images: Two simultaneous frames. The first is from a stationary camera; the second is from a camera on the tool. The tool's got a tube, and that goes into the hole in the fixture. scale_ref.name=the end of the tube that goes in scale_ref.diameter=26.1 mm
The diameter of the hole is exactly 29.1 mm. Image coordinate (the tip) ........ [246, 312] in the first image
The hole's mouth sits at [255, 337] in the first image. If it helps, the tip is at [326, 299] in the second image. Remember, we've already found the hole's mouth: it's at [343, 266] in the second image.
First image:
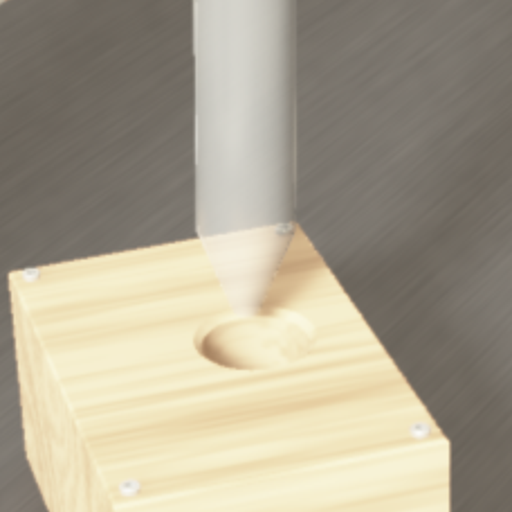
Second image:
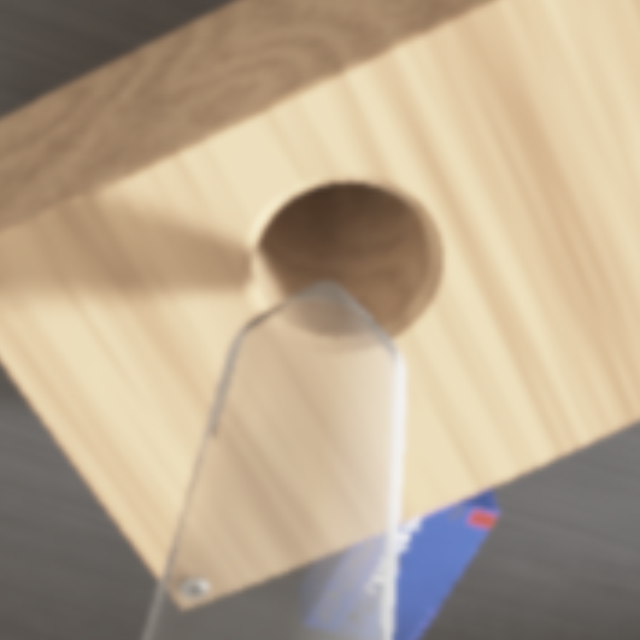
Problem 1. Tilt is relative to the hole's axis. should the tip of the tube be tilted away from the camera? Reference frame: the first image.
yes
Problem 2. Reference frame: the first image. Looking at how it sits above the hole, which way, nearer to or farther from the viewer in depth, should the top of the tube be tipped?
Toward the viewer
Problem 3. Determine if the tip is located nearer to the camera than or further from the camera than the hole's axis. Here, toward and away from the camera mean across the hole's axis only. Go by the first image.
Further
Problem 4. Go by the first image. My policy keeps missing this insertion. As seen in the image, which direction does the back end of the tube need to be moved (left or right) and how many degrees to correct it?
Left, 2 degrees
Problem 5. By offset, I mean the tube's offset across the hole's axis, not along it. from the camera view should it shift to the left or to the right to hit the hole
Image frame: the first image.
to the right
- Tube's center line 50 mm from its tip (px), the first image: [245, 132]
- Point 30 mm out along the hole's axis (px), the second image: [363, 368]
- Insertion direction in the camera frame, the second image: [0.00, -0.36, 0.93]
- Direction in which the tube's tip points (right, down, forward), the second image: [0.16, -0.35, 0.92]
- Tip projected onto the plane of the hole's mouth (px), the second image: [323, 282]
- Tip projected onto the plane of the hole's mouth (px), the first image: [247, 331]
